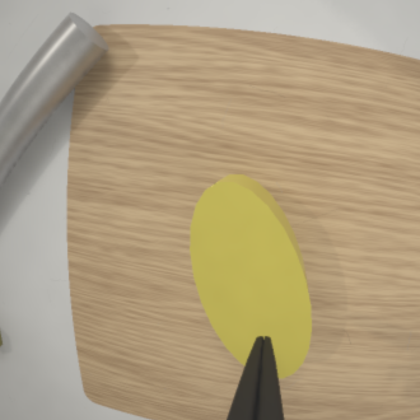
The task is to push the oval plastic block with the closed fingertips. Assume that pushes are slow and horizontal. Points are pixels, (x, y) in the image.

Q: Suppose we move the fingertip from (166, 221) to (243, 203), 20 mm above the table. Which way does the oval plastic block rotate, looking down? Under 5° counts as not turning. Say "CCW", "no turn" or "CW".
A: CW
